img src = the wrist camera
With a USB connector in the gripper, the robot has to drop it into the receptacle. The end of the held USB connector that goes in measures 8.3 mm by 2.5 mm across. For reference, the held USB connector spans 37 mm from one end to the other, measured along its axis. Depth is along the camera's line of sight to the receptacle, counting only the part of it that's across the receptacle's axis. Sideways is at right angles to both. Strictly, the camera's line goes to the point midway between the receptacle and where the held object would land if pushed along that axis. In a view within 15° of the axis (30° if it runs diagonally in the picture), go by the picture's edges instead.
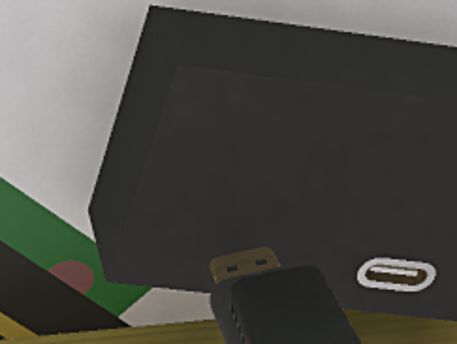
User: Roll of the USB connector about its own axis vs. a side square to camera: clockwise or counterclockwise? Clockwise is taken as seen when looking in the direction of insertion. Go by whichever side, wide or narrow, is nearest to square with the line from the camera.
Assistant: Clockwise
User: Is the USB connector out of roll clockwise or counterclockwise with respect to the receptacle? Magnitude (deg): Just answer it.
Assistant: Counterclockwise, 24°
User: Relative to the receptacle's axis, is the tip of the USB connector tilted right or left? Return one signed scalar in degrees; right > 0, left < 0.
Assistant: -2
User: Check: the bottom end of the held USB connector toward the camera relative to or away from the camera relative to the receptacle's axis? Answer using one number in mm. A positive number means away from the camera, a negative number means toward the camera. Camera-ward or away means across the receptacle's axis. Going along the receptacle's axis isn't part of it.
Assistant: -17
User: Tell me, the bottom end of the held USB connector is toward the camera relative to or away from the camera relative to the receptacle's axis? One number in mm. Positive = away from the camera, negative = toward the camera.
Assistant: -17
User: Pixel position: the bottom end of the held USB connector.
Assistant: [240, 258]
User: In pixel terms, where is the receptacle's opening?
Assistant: [396, 274]
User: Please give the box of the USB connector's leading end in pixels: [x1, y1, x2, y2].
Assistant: [208, 245, 272, 271]
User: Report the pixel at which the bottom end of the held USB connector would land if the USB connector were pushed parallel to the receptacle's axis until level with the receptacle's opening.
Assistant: [233, 243]
